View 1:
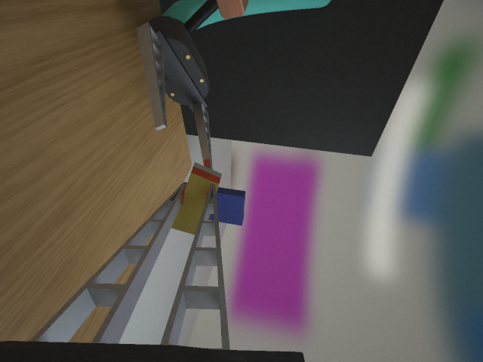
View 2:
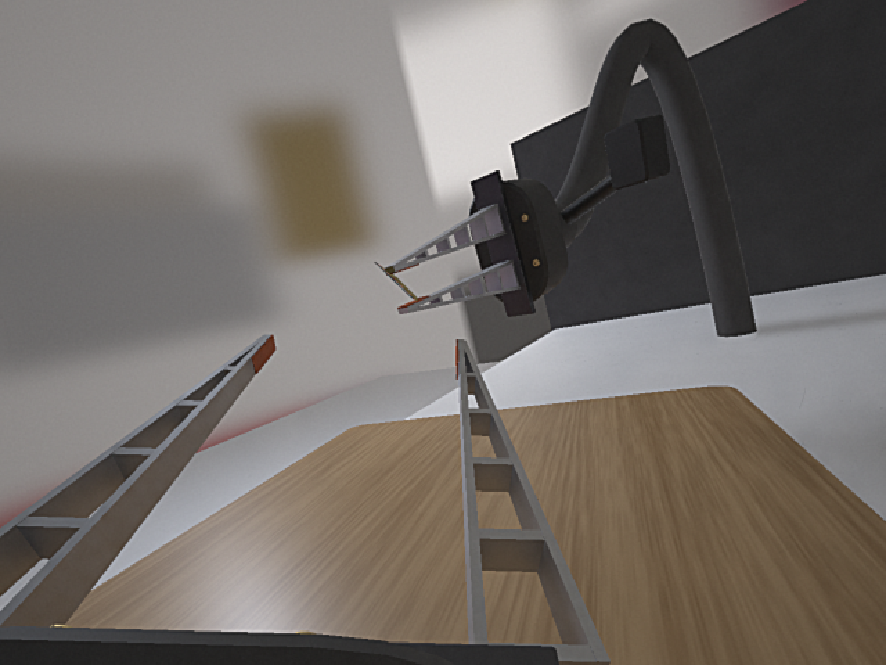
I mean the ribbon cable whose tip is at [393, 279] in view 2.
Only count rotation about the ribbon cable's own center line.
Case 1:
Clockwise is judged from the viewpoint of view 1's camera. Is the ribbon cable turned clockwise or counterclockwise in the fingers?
Clockwise

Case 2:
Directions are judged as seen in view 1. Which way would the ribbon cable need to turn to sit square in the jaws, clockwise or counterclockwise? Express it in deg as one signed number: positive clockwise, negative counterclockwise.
-29

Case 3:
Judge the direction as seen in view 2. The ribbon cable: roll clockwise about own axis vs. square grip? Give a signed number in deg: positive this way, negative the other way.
-29

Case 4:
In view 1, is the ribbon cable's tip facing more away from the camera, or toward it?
Away

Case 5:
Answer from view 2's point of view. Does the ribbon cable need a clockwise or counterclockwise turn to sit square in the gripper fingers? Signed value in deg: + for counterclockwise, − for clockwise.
-29
